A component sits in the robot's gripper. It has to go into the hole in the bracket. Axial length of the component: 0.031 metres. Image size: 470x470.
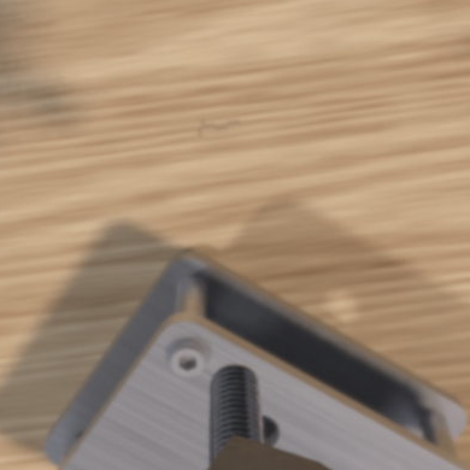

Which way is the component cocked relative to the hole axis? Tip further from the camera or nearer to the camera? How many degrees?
Nearer, 0.2 degrees

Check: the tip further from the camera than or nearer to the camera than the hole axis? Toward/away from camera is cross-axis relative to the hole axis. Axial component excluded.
Nearer

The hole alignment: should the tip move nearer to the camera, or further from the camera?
Further

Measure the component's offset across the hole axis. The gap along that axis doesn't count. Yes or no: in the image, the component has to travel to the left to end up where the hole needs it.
No

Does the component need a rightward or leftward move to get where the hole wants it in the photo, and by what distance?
Rightward, 2.8 mm
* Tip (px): (234, 383)
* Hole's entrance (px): (257, 433)
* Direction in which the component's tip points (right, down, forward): [-0.02, -0.32, 0.95]
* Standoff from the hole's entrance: 30.7 mm
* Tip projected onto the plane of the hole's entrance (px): (233, 252)
